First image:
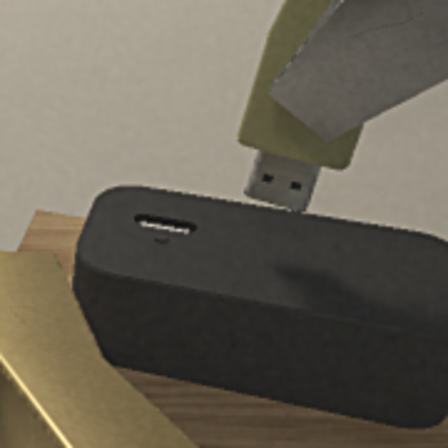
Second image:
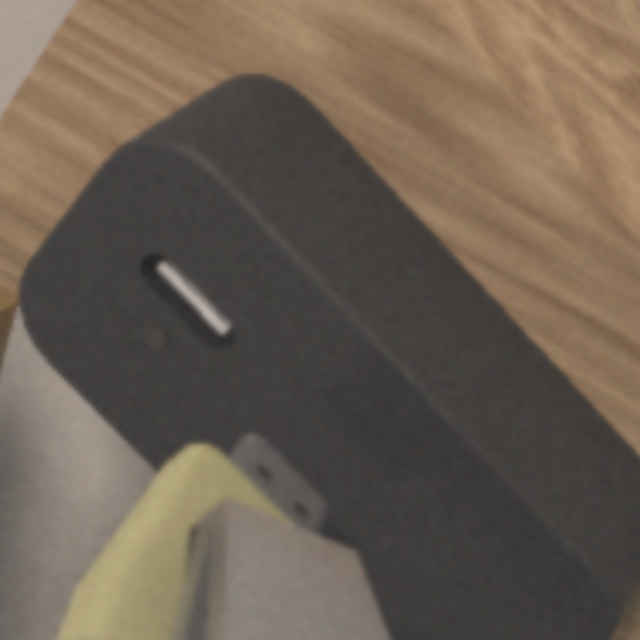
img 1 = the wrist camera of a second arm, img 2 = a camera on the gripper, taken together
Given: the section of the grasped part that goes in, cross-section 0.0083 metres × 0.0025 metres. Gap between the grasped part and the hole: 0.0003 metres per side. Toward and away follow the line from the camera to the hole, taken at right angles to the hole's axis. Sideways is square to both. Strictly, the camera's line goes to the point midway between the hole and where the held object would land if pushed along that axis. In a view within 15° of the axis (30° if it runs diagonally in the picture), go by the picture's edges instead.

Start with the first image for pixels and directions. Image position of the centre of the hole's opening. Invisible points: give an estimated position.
(165, 223)

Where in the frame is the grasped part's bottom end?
(274, 202)

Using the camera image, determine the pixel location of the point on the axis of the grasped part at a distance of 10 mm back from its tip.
(298, 131)

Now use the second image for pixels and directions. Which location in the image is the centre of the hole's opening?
(187, 302)

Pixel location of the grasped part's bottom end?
(284, 478)

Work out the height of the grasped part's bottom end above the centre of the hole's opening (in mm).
5.9

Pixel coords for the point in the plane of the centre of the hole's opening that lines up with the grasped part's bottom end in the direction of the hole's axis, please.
(320, 436)

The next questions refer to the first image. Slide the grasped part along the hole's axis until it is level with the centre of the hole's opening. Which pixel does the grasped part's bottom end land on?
(266, 240)

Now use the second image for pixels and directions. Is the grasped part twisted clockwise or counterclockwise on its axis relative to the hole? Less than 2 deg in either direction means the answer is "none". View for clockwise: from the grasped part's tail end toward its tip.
Clockwise

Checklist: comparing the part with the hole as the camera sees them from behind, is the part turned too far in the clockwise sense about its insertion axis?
Yes

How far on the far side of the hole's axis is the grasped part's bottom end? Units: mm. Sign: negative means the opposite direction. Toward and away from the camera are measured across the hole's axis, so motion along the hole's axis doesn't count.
-0.2

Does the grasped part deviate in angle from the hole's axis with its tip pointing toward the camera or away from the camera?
Away

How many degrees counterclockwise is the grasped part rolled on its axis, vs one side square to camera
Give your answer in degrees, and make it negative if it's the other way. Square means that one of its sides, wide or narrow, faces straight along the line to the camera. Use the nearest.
-19

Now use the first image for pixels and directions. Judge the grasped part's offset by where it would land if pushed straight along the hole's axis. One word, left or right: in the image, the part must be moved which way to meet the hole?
left

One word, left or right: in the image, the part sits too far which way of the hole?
right
